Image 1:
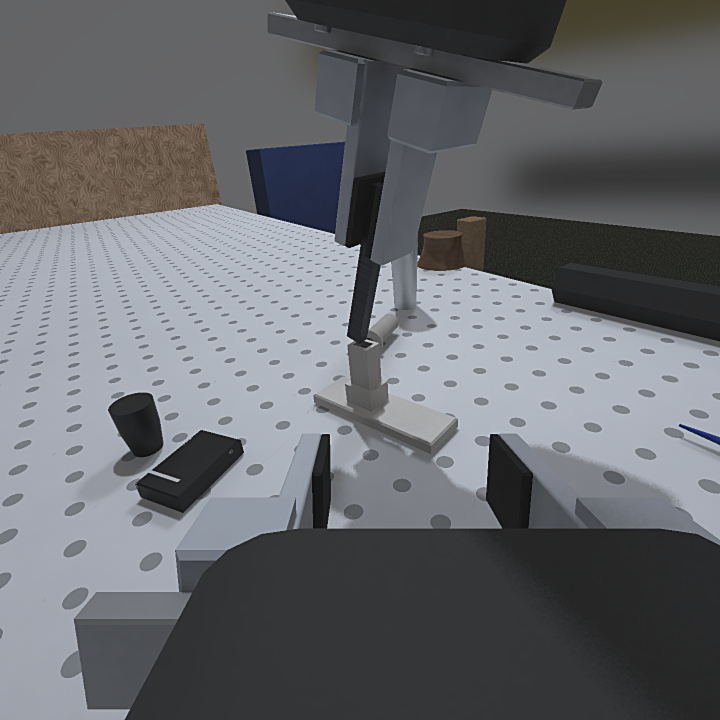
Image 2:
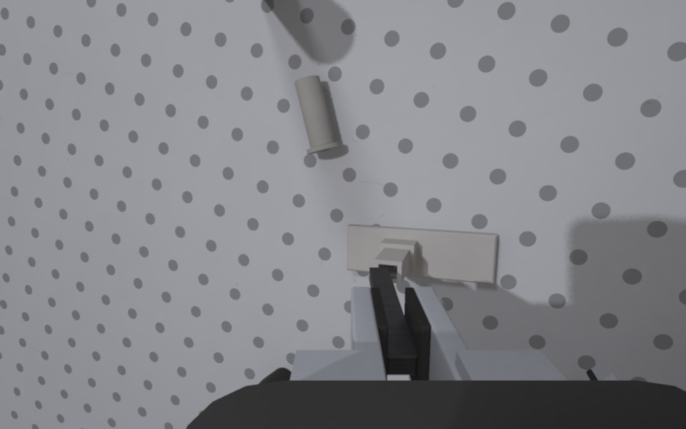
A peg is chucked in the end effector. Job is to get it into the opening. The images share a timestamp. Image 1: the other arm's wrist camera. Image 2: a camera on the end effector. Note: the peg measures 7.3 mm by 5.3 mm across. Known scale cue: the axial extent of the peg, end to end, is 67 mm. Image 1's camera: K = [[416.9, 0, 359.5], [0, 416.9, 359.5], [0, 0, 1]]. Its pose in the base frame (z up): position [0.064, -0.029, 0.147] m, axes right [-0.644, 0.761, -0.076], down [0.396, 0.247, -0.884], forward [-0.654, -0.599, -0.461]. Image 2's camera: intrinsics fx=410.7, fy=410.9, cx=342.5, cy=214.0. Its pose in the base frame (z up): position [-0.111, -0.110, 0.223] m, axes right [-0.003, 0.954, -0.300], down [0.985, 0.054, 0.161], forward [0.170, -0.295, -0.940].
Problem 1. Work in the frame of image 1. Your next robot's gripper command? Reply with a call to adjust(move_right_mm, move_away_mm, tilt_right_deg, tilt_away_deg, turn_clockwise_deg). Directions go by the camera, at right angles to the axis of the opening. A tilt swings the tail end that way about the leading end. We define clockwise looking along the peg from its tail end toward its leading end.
adjust(2.8, -1.9, -12, 13, 0)

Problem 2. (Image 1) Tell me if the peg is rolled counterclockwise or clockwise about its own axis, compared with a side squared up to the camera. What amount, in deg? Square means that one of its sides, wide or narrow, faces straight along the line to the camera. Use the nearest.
Hard to tell from this view: somewhere between 47 degrees clockwise and 18 degrees clockwise. A closer look or another angle would help.

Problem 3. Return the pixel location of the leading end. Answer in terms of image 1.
(356, 338)

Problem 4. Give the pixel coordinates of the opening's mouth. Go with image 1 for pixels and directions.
(363, 344)

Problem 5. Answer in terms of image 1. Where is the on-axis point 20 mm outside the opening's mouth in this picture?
(359, 301)

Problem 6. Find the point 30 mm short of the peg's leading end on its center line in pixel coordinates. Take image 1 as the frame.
(366, 279)

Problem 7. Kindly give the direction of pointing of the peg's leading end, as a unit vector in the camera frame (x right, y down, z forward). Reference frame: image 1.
[-0.14, 0.76, 0.63]

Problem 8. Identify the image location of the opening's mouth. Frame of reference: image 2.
(387, 271)

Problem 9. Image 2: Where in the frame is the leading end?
(378, 273)

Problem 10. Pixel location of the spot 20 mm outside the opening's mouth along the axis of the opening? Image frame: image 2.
(376, 288)

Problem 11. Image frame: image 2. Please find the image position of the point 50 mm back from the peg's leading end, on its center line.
(393, 333)

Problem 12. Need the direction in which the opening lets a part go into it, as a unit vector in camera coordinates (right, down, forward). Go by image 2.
[0.30, -0.16, 0.94]

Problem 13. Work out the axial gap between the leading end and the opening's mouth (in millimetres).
2.1 mm

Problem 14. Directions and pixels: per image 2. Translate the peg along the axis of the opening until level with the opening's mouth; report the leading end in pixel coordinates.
(379, 271)

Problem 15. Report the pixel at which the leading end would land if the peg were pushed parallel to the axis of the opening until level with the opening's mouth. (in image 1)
(356, 342)
